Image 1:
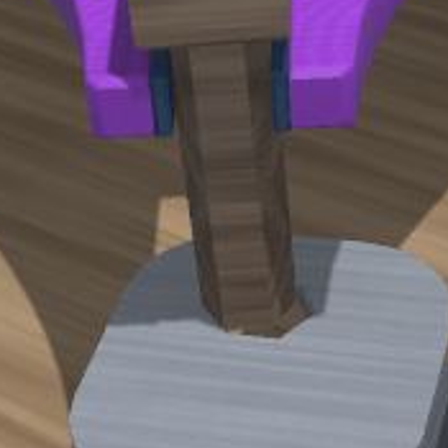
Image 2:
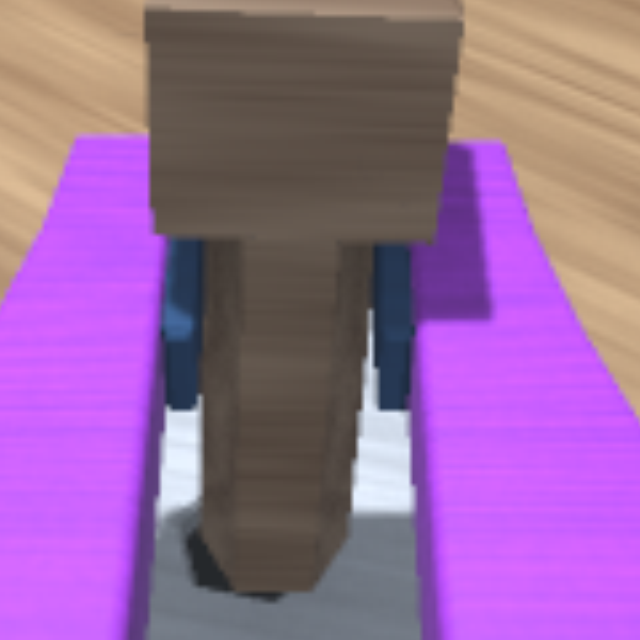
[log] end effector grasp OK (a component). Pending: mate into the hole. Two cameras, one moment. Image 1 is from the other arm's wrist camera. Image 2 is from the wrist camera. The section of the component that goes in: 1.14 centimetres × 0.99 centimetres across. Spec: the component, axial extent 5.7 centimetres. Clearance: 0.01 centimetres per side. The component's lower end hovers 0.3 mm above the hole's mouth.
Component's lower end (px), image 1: [249, 302]
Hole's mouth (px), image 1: [263, 306]
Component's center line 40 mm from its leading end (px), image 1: [215, 3]
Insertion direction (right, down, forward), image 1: [0.08, 0.73, 0.68]
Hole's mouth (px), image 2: [252, 534]
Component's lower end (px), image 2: [274, 536]
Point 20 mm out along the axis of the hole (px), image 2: [250, 363]
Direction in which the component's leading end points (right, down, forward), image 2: [-0.05, 0.75, 0.66]
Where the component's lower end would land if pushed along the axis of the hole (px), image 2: [274, 538]
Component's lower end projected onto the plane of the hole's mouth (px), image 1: [249, 304]

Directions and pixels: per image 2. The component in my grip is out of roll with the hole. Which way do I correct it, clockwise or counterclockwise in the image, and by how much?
Clockwise, by 13°.

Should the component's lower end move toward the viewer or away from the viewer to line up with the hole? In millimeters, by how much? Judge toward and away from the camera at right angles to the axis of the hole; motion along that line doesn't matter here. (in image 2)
Away, 0.5 mm

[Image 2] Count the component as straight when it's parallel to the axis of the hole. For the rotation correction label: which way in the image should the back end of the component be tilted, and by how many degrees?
Left, 2°

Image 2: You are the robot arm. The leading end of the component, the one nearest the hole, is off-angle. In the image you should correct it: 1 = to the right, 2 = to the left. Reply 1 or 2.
1
